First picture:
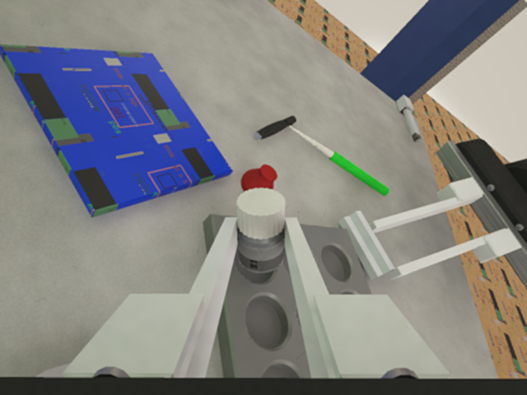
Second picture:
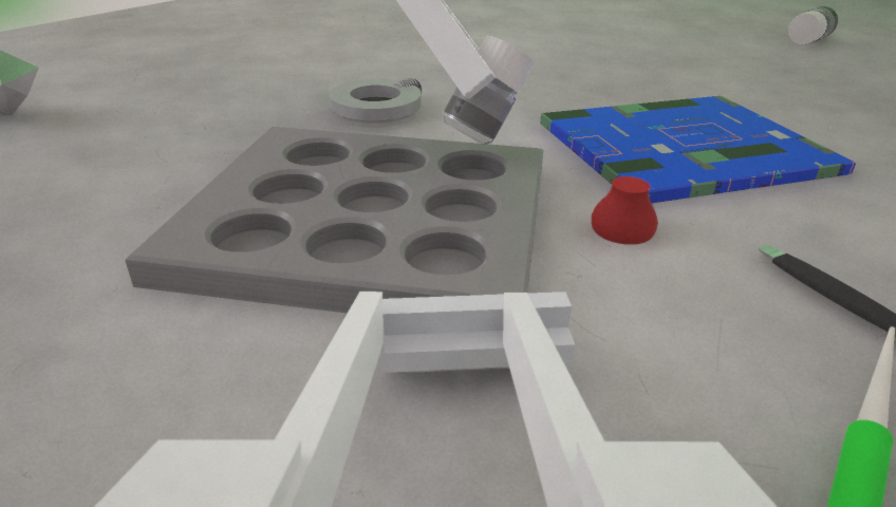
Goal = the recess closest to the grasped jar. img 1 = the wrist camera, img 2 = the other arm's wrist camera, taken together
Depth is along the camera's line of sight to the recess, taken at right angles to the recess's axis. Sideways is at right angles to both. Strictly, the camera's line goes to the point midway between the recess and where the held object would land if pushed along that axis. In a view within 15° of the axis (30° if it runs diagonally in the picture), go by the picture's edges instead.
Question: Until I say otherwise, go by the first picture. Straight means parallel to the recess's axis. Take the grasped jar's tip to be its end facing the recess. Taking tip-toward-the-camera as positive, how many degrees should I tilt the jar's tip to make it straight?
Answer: 11 degrees
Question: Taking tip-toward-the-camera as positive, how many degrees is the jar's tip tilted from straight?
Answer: -11 degrees
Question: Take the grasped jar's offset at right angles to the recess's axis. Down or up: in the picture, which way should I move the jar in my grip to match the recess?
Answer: up
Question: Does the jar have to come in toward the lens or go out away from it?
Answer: out
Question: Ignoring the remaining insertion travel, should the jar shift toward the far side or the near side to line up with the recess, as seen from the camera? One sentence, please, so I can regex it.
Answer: It should shift toward the far side.
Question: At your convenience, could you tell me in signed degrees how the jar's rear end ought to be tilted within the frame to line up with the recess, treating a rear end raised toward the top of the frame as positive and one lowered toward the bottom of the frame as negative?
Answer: -34°
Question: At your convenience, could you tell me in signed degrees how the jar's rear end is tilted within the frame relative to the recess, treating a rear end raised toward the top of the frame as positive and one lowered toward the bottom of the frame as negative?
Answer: +34°
